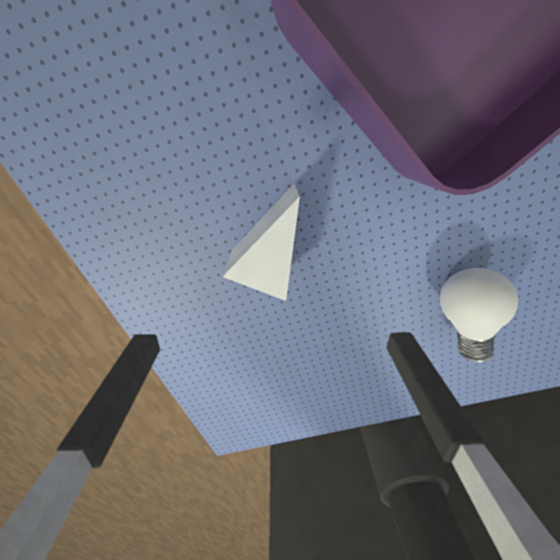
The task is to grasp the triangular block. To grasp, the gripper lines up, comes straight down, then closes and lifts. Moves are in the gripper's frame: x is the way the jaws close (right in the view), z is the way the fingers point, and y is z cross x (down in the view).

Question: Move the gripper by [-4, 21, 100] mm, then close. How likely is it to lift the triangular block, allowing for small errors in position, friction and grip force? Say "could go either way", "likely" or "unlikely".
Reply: could go either way

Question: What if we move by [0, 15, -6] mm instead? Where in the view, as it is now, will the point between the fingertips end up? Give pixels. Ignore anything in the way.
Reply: [275, 381]

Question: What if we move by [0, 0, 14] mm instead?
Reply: [274, 319]
